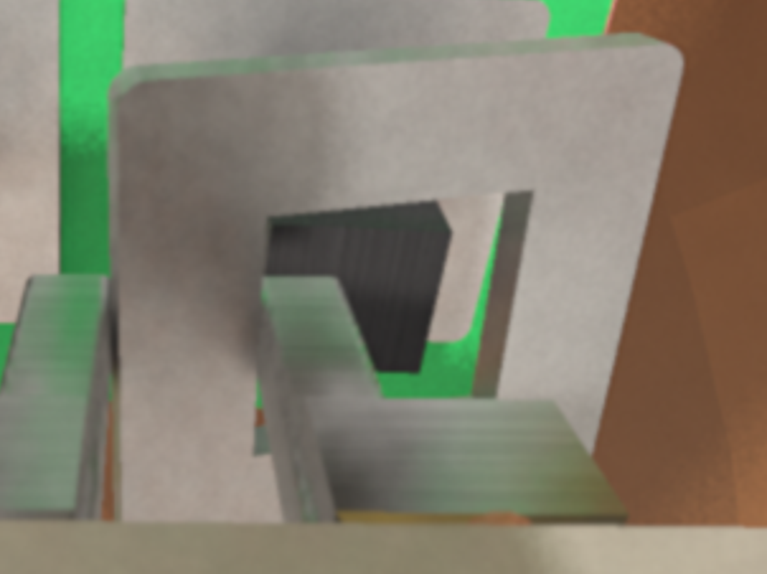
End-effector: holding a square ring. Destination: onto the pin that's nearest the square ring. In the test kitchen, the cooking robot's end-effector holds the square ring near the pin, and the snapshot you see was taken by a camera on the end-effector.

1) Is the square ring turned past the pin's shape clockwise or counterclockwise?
counterclockwise
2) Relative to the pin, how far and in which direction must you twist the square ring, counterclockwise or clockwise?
Twist it 2° clockwise.
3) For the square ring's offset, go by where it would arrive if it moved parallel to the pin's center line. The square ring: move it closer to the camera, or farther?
Farther
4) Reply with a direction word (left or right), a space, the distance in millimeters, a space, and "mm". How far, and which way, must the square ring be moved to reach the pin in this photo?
left 2.2 mm
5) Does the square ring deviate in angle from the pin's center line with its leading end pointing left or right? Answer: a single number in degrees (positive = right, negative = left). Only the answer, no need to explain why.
-14
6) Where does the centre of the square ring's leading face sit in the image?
[369, 303]
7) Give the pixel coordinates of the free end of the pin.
[349, 302]
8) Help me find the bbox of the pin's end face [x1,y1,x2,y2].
[253, 224, 453, 374]
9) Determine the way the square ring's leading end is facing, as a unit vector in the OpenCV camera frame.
[-0.23, -0.40, 0.89]
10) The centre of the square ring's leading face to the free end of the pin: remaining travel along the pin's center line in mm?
9.3 mm
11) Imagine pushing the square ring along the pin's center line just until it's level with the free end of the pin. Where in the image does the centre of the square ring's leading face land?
[355, 258]
